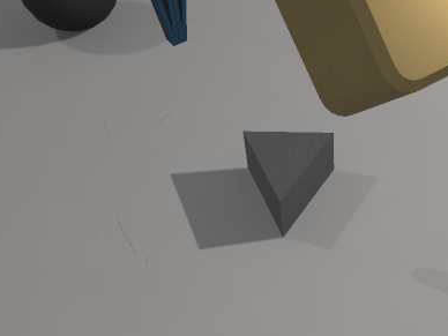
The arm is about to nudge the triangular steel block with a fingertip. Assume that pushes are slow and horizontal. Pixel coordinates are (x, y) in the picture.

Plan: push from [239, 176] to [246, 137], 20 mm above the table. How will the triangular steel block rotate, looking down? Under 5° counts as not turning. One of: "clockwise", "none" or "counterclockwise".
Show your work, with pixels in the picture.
In the picture, it goes mostly up.
The center of mass is at [287, 172]. Projected to the push's height, it's at [286, 160].
The push's line passes left of the center of mass.
Pushing up, left of the center of mass, turns it clockwise.
Answer: clockwise
